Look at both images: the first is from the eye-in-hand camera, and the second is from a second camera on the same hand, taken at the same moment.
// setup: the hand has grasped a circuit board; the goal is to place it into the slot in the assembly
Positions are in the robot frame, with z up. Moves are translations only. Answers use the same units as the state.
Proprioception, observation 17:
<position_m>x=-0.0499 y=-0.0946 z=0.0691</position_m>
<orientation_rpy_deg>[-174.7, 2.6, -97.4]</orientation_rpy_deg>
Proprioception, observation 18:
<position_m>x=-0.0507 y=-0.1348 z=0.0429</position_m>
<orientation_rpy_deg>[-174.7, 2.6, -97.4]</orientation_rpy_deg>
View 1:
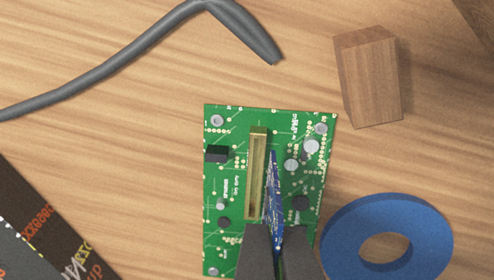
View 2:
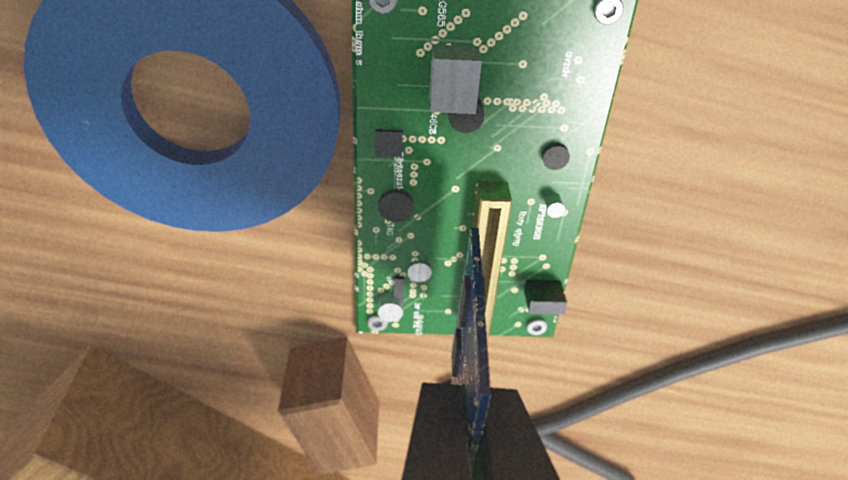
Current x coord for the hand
-0.0507
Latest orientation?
[-174.7, 2.6, -97.4]
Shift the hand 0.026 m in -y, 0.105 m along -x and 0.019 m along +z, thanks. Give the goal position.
x=-0.1557 y=-0.1608 z=0.0619
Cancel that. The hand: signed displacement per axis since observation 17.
x=-0.0008 y=-0.0402 z=-0.0262
